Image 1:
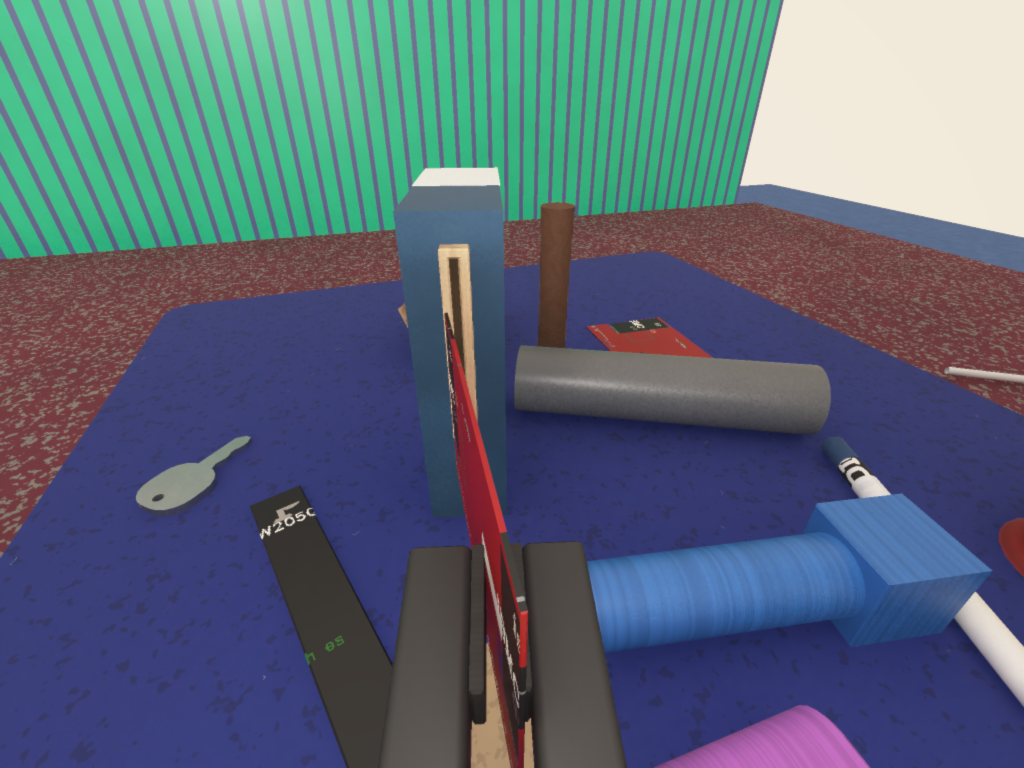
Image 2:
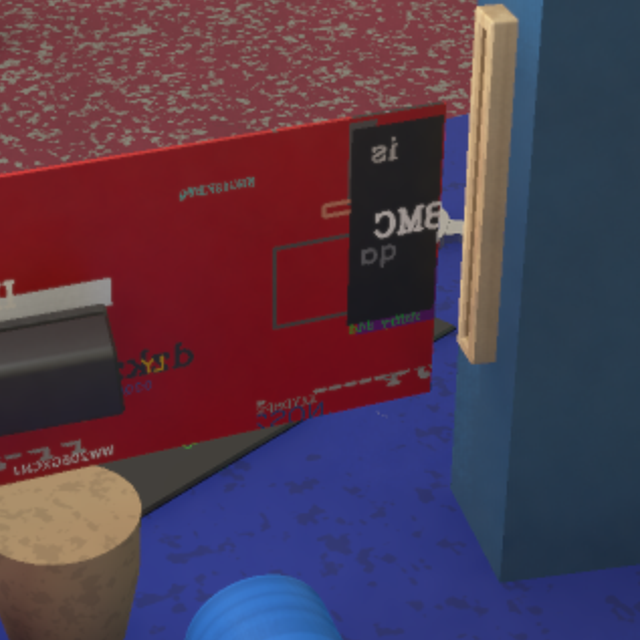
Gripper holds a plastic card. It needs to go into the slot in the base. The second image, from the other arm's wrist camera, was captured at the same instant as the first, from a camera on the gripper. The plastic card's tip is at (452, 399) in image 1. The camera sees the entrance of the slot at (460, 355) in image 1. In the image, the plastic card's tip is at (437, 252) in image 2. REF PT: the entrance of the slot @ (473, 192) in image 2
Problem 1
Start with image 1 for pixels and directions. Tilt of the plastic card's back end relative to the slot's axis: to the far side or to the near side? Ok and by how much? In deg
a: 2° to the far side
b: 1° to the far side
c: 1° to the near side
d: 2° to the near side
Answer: d
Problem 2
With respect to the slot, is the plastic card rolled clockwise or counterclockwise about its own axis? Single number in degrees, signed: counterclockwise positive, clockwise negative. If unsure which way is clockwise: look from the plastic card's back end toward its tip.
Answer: 0
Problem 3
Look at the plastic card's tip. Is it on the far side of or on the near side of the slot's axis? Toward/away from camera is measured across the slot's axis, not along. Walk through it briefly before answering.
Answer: Image 1: tip at (452, 399), slot at (460, 355)
Image 2: tip at (437, 252), slot at (473, 192)
Let g be the gap along the axis, d the offset away from image 1's camera, and s the offset to the right in image 1
s ≈ -0.9 mm
In image 1 it looks 12.8 mm out along the axis: 0.48 g + 0.88 d + 0.01 s = 12.8
In image 2 it looks 6.7 mm out along the axis: 0.95 g + 0.18 d - 0.25 s = 6.7
Solving: g = 4.5 mm, d = 12.1 mm
=> Far side
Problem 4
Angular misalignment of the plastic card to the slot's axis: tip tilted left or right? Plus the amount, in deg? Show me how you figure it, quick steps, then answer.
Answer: Tip at (452, 399)
50 mm back along its center line: (480, 531)
If it were straight, that would be at (438, 537)
The difference has a component of 41.5 px right
At about 4.99 px/mm, that's 41.5 / 4.99 = 8.3 mm
Its back end leans asin(8.3 / 50) = 10° that way, so its tip points left
=> 10° left
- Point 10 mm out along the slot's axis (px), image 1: (458, 373)
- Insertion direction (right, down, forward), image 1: [-0.05, -0.53, 0.85]
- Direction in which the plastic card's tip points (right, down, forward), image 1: [-0.22, -0.51, 0.83]
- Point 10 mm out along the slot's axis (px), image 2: (412, 199)
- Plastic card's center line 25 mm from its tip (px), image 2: (296, 279)
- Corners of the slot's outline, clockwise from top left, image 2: (479, 26), (485, 32), (467, 345), (461, 337)
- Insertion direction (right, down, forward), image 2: [0.99, -0.10, 0.12]
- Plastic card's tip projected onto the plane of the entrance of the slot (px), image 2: (464, 249)
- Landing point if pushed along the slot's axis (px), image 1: (453, 390)
